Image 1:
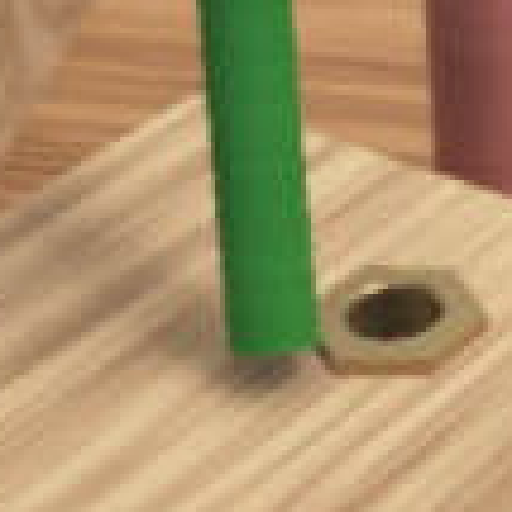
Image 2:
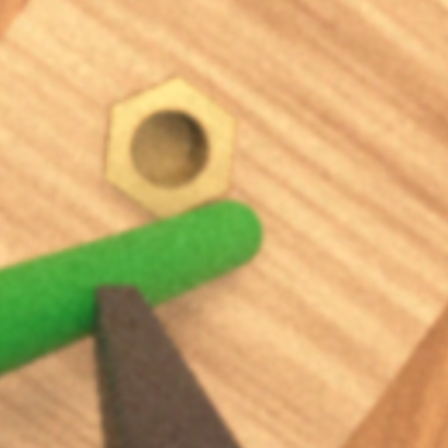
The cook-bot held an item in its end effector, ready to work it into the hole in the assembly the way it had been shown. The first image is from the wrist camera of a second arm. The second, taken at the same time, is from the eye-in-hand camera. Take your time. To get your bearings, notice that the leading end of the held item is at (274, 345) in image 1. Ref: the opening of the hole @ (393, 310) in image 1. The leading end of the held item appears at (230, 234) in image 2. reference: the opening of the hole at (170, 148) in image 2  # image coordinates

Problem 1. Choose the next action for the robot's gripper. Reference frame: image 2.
Swing the item's tail end 23 deg right, pivoting on its tip. Move the item 9.3 mm left and 13.3 mm up in the image. Then slide it straight in.
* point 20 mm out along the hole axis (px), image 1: (375, 171)
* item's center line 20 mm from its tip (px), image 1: (260, 179)
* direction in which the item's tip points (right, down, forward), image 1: [0.04, 0.98, 0.20]
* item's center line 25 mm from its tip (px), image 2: (185, 251)
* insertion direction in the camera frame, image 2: [0.00, 0.01, 1.00]
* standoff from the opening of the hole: 2.2 mm
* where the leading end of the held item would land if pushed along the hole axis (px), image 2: (228, 232)
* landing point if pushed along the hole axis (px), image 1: (276, 360)

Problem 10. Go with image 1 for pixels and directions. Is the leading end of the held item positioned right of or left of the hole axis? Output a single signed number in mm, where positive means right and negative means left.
-14.6

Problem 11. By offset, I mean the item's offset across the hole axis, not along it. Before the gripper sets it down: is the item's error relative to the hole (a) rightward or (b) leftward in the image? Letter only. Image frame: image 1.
b
